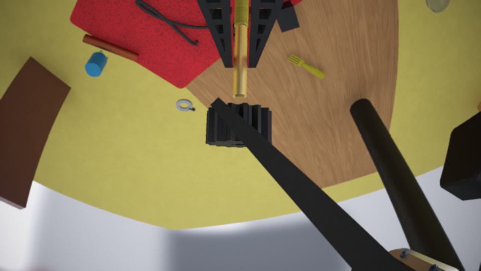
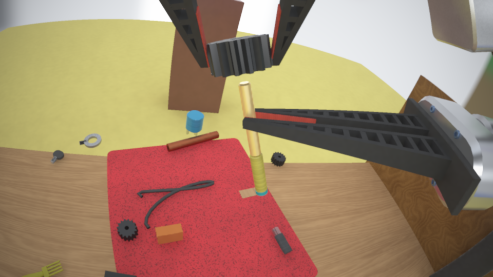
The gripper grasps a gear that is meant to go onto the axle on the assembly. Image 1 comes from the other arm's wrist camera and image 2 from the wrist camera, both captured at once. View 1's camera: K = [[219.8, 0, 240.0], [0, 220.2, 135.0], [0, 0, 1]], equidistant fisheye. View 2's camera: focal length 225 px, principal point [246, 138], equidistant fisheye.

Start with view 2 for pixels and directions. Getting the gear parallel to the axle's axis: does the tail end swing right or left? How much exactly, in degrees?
0.1° right
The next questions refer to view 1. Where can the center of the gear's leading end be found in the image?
[239, 112]
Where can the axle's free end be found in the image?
[239, 98]
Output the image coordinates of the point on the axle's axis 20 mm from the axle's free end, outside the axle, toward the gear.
[238, 134]
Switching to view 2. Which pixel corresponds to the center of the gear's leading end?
[242, 69]
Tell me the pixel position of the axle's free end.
[244, 82]
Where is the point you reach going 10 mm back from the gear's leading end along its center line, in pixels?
[239, 51]
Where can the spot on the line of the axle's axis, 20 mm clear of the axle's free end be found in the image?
[238, 48]
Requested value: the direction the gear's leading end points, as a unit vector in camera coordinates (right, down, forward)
[0.16, 0.87, 0.47]
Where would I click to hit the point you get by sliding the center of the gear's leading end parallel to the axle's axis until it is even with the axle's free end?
[244, 82]
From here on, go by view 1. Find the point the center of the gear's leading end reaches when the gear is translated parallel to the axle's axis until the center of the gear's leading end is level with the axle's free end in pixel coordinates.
[239, 98]
